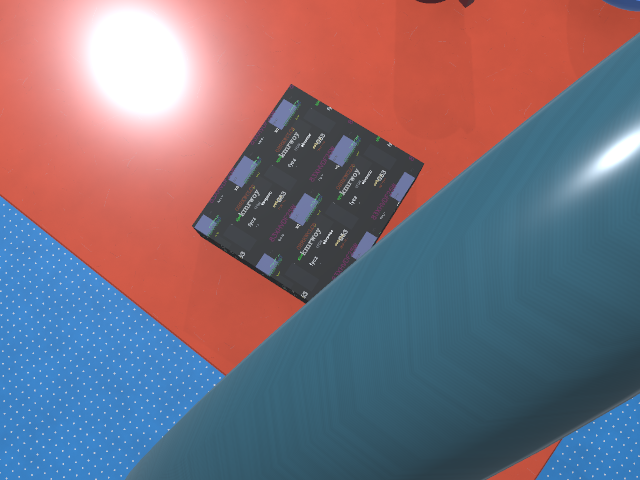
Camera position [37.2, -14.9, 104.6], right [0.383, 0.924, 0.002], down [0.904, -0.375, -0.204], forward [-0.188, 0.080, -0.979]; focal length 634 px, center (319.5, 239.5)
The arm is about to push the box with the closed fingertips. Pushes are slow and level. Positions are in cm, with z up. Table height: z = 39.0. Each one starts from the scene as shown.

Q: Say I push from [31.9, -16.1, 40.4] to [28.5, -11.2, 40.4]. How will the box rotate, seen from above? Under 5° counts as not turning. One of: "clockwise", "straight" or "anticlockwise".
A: anticlockwise

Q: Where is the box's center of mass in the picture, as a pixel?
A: [309, 201]

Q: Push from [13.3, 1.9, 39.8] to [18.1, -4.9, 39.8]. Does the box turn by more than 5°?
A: No.

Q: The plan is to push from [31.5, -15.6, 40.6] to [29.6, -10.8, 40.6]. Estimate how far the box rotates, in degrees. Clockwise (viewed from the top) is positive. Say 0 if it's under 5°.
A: -13

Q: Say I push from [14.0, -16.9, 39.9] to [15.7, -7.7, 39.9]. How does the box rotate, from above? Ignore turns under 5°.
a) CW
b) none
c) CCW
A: a

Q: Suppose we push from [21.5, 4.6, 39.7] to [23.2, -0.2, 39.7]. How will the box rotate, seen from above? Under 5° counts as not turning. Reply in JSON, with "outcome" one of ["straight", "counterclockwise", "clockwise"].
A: {"outcome": "clockwise"}

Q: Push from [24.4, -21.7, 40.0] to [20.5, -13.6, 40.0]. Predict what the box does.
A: It slides, and turns clockwise by about 5° (seen from above).

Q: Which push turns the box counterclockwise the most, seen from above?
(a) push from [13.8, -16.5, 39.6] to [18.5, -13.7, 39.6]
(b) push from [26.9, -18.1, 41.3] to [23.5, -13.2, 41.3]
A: (a)
